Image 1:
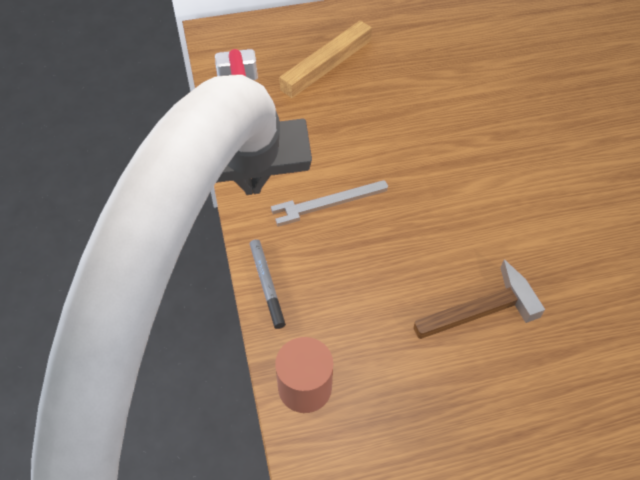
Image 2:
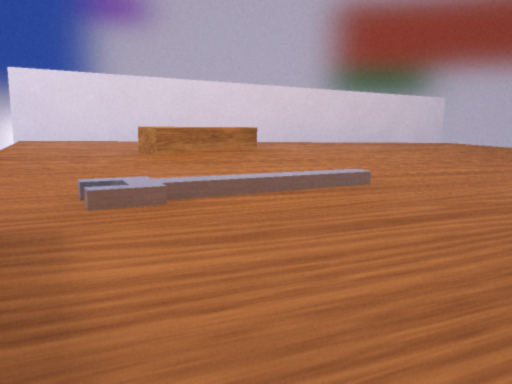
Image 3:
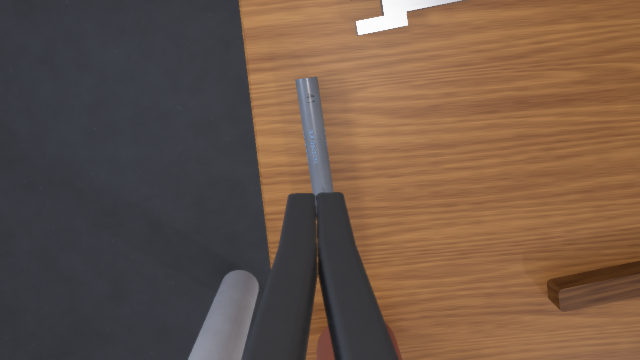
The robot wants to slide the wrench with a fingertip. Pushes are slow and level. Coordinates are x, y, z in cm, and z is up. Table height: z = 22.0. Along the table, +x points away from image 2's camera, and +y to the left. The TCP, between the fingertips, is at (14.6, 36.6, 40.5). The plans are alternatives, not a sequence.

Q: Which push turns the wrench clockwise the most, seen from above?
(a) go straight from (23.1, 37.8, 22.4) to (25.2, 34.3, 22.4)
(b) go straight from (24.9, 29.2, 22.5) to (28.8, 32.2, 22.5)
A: (b)

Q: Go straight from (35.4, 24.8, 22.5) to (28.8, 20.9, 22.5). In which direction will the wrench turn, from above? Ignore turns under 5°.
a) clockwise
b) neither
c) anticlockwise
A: a

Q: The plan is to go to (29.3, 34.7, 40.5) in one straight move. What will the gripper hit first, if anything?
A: Nothing

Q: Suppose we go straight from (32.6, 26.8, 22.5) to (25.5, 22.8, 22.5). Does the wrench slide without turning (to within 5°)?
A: No

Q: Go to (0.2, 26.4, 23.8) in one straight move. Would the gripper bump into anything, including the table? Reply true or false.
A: true

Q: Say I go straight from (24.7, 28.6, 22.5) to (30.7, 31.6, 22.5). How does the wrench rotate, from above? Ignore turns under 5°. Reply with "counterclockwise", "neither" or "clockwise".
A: clockwise
